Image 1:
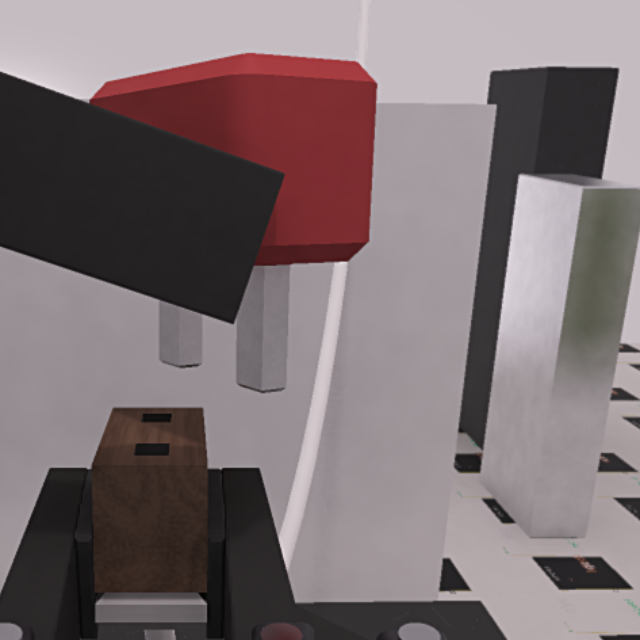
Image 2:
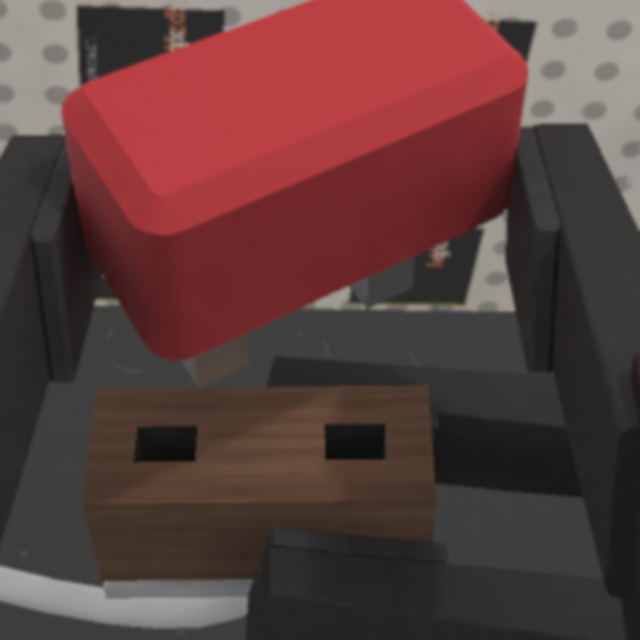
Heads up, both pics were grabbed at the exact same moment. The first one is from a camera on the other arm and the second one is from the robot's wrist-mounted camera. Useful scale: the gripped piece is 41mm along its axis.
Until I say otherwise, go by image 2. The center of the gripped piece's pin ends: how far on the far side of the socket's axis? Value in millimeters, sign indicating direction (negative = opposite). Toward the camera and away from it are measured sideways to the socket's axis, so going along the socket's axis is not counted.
9.1

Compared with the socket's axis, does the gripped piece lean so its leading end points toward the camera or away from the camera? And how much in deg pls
0°

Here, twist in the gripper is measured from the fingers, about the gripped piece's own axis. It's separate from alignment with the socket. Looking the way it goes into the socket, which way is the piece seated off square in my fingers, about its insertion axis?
Counterclockwise

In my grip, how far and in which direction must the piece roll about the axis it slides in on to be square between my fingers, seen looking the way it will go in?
30° clockwise

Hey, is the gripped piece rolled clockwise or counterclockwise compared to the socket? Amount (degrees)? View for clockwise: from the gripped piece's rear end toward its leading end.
counterclockwise, 30°

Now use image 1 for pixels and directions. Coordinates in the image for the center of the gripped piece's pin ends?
[217, 376]

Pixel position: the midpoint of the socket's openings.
[154, 432]

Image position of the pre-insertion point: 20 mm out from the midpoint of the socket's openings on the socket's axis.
[153, 299]

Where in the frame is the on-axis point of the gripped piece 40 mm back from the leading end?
[221, 79]

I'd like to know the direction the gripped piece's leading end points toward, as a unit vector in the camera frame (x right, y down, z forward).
[0.00, 0.96, 0.29]

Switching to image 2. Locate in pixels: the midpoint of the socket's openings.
[260, 442]

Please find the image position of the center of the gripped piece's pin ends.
[299, 327]

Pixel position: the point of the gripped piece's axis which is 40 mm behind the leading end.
[298, 74]

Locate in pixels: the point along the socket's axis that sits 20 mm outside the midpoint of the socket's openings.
[252, 339]

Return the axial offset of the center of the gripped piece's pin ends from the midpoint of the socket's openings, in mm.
9.4 mm

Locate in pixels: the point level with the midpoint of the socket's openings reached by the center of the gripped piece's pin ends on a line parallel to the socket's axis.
[301, 374]

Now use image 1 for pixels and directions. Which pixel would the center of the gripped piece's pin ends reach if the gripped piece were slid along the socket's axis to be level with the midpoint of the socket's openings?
[217, 439]

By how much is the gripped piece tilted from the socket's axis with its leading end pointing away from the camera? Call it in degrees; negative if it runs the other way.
1

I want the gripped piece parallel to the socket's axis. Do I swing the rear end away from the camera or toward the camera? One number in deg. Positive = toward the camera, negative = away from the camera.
-1
